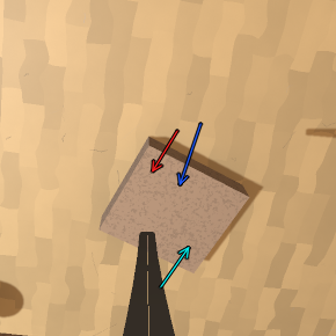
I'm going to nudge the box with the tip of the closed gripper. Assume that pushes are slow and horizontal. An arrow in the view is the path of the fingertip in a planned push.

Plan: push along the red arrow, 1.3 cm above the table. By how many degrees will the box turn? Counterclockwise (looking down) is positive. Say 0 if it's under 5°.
15
